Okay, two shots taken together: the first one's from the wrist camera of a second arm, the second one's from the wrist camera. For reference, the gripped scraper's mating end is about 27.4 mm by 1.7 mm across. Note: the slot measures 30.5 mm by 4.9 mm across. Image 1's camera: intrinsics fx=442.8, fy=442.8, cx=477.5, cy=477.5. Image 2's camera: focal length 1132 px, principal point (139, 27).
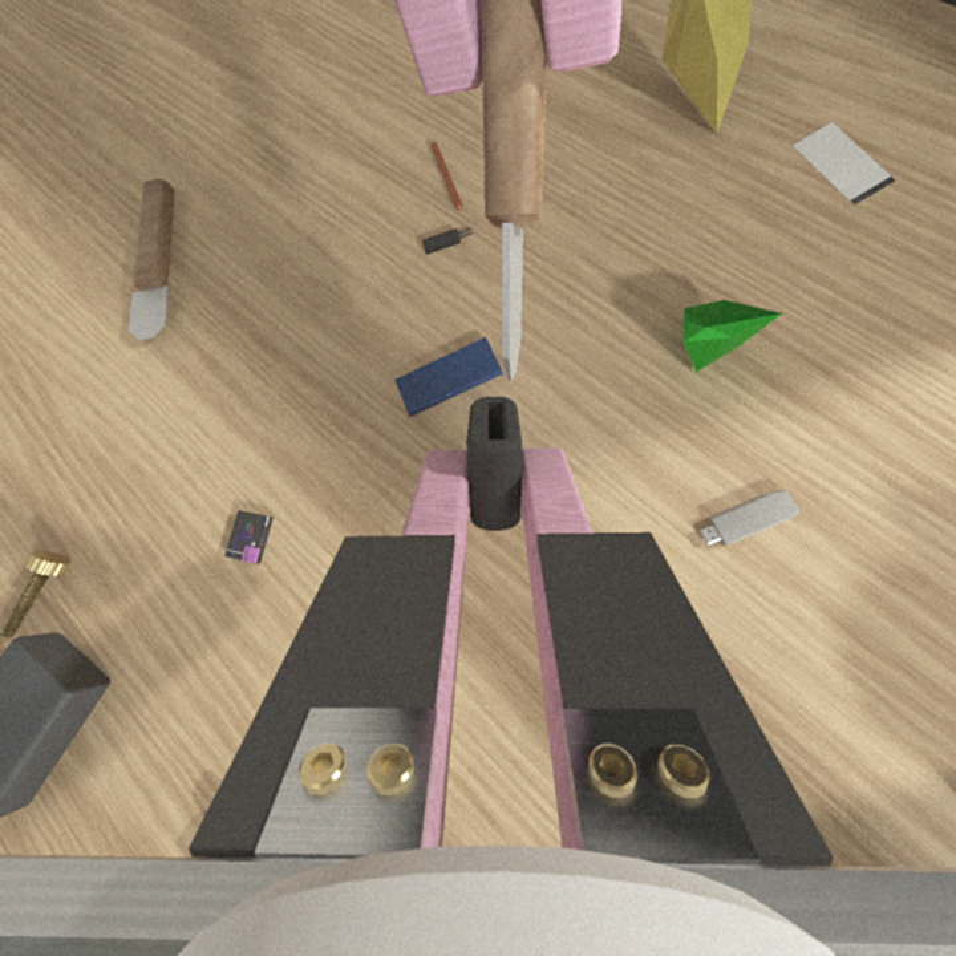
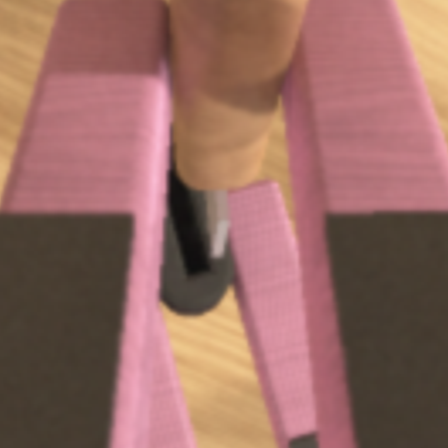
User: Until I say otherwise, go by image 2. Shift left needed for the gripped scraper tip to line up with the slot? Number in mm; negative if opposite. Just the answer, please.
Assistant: 5.2
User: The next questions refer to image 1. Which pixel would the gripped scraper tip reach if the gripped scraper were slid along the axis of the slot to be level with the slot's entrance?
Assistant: (512, 419)
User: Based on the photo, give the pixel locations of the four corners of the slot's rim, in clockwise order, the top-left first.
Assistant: (488, 400), (502, 399), (505, 438), (487, 438)
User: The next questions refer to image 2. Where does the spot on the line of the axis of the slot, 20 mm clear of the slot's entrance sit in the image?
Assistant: (179, 176)
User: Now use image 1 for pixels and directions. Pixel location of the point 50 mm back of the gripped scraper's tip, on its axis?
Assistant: (514, 162)
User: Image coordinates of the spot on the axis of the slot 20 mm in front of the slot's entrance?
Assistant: (494, 350)
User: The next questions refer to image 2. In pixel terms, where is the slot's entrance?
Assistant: (177, 195)
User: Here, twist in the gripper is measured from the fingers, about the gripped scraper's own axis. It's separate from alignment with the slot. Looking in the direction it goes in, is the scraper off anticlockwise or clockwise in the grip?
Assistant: anticlockwise
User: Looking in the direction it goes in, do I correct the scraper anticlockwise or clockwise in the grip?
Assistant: clockwise
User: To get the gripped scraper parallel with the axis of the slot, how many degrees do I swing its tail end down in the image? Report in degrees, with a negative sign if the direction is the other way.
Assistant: 3
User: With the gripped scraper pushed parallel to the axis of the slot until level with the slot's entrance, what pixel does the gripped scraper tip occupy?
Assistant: (205, 200)
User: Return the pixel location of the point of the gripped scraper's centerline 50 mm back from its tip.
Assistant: (217, 105)
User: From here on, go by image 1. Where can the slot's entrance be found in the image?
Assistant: (495, 417)
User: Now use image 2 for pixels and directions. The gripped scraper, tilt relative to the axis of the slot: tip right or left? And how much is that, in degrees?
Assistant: 0°
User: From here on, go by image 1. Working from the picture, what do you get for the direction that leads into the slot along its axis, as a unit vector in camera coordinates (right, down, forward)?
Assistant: [0.04, 0.87, 0.50]
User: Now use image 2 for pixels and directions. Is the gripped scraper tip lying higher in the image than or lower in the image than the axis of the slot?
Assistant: Lower
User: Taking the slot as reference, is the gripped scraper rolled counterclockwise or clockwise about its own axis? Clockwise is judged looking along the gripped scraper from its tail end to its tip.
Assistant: Clockwise
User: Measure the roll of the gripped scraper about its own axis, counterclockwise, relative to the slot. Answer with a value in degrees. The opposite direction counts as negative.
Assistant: -10
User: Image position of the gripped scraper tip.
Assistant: (207, 188)
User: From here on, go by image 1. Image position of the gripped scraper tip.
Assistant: (512, 376)
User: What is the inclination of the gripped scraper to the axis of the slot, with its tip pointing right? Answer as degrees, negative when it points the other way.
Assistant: 0
